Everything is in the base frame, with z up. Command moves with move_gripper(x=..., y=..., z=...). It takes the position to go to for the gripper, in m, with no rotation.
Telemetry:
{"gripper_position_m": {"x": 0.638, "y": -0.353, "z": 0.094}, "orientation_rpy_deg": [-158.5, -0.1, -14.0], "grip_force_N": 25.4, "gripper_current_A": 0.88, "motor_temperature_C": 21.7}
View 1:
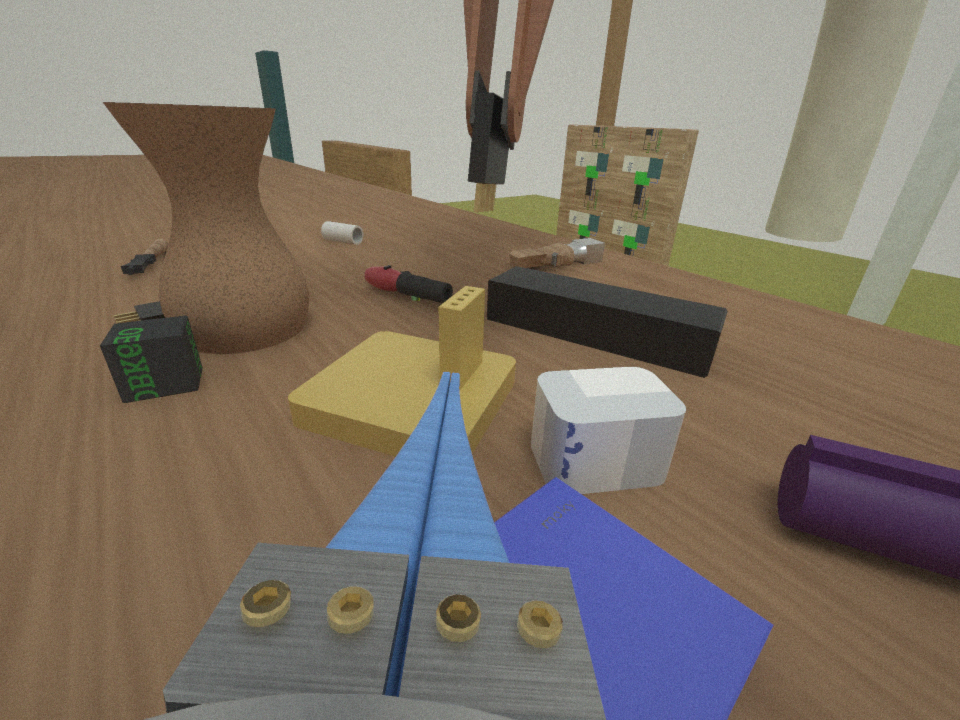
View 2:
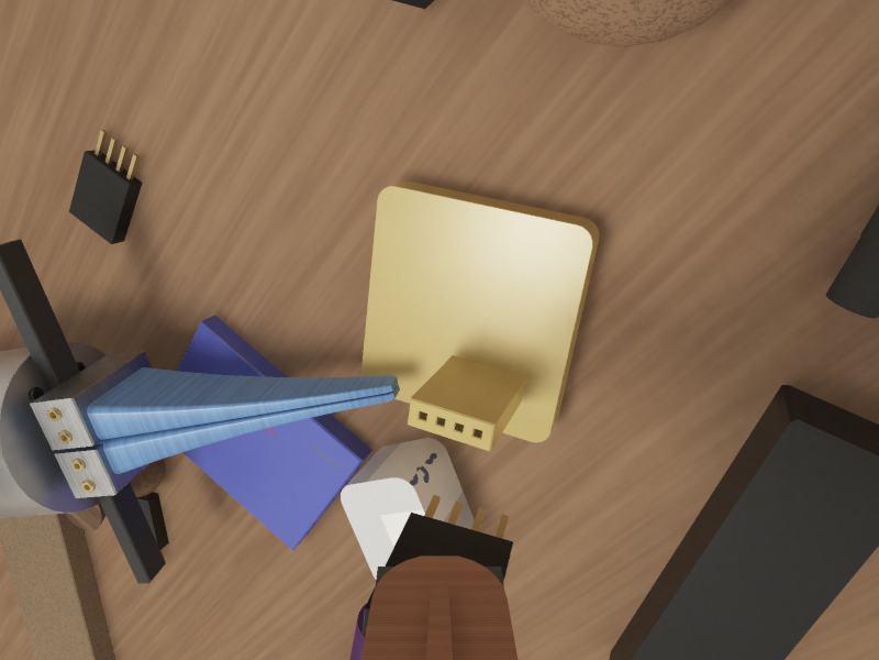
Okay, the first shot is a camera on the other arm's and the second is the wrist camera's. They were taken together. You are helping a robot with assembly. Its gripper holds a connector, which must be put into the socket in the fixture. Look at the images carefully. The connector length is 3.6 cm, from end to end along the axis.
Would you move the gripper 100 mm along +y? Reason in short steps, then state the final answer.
Now at {"x": 0.638, "y": -0.353, "z": 0.094}
Move by {"x": 0.000, "y": 0.100, "z": 0.000}
x: 0.638 + 0.000 = 0.638
y: -0.353 + 0.100 = -0.253
z: 0.094 + 0.000 = 0.094
Answer: move_gripper(x=0.638, y=-0.253, z=0.094)
